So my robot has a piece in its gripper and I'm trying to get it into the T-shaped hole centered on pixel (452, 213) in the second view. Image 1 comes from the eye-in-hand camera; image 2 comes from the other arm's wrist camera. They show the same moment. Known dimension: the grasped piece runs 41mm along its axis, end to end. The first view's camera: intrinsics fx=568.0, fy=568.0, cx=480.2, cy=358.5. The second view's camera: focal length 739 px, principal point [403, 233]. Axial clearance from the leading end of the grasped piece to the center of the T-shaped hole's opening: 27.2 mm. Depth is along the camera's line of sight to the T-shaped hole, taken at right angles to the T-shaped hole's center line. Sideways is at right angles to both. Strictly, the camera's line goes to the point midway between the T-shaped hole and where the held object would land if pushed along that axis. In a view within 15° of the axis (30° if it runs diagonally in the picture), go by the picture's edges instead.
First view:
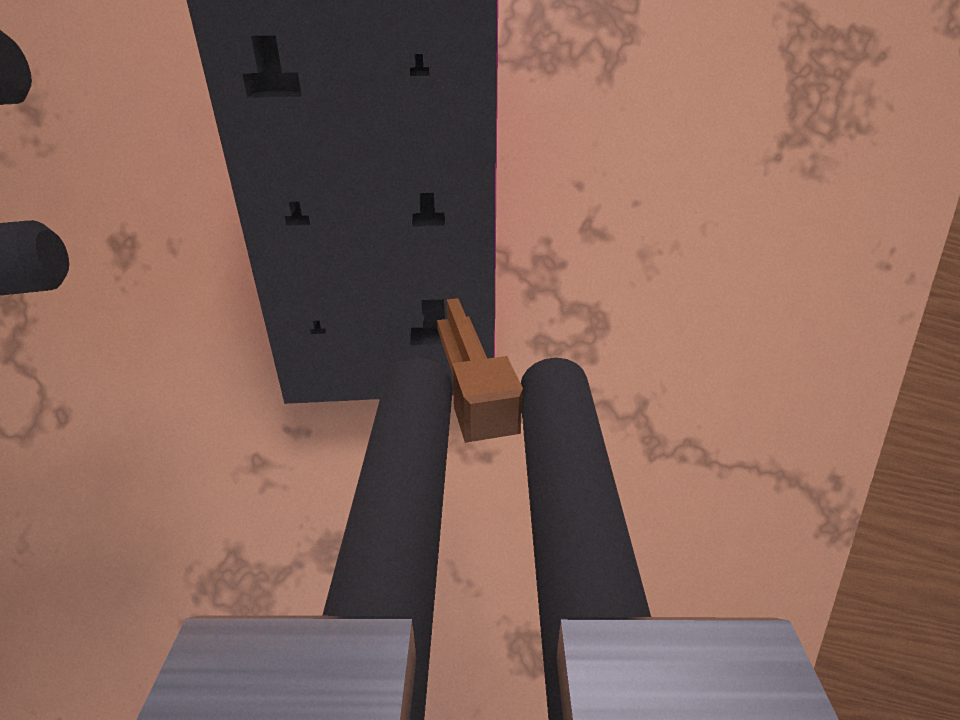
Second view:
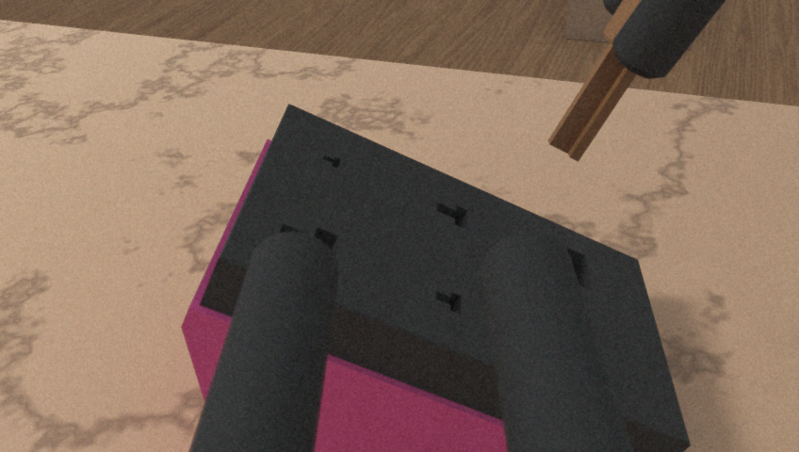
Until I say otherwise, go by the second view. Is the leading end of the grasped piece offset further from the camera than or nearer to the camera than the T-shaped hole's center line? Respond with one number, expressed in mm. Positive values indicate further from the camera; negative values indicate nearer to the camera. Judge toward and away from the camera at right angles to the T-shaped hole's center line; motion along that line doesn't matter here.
11
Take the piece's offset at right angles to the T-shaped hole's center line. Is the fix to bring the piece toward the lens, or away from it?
Toward the lens, 11 mm.
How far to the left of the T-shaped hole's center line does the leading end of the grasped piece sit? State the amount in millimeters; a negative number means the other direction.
-14
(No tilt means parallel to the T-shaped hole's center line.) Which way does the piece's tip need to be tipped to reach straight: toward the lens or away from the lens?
Away from the lens, by 9°.
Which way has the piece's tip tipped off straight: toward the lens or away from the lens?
Toward the lens, by 9°.
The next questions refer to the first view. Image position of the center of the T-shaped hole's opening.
[427, 209]
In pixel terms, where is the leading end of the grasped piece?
[452, 313]
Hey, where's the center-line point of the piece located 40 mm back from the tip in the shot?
[493, 417]
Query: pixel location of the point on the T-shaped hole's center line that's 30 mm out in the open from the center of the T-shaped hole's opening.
[427, 253]
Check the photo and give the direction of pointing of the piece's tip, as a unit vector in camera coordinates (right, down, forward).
[-0.23, -0.55, 0.80]
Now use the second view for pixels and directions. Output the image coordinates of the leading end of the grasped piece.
[561, 149]
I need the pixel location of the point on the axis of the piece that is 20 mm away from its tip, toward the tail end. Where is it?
[606, 80]
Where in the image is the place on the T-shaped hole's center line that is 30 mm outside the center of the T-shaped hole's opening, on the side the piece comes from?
[509, 122]
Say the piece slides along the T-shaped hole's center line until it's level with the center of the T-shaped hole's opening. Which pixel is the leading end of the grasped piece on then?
[507, 226]
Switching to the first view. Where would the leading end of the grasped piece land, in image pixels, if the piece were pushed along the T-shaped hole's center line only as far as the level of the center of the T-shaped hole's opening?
[449, 267]
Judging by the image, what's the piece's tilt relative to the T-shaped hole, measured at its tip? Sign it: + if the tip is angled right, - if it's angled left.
-9°
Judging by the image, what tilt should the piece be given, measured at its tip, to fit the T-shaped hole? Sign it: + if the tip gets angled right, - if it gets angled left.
9°
